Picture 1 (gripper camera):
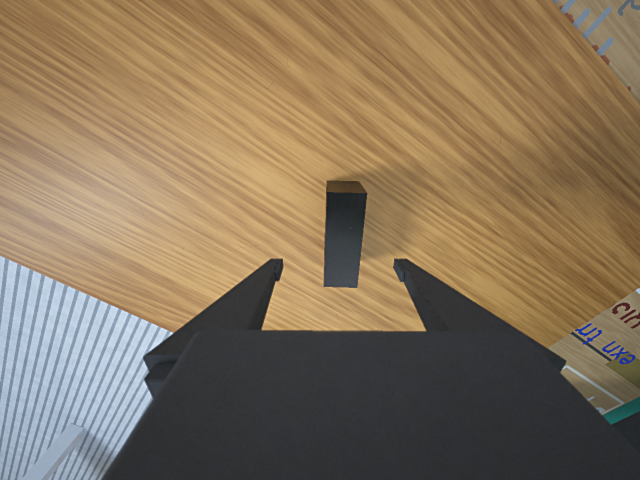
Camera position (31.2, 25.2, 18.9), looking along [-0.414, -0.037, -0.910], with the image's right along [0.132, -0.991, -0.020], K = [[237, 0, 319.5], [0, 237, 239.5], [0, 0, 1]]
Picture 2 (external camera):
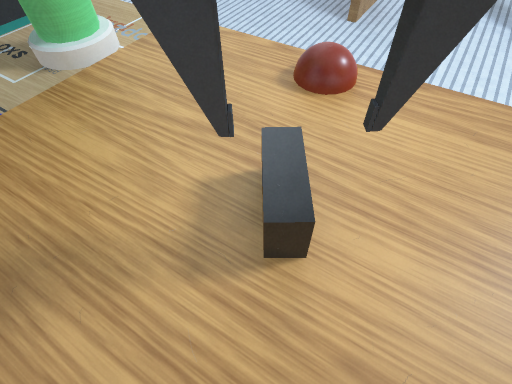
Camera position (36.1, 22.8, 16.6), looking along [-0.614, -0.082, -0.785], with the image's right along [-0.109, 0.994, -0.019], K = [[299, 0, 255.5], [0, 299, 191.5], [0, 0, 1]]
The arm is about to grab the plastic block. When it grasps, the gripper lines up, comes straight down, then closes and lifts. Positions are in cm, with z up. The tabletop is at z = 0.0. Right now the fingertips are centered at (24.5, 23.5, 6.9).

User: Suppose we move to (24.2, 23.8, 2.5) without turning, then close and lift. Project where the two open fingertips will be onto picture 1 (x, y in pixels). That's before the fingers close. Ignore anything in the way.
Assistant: (289, 236) and (374, 236)

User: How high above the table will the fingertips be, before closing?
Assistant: 2.5 cm

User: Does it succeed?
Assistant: Yes.

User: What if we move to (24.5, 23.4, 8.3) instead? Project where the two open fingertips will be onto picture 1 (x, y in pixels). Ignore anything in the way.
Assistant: (281, 276) and (402, 276)

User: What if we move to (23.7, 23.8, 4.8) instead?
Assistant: (283, 255) and (378, 255)
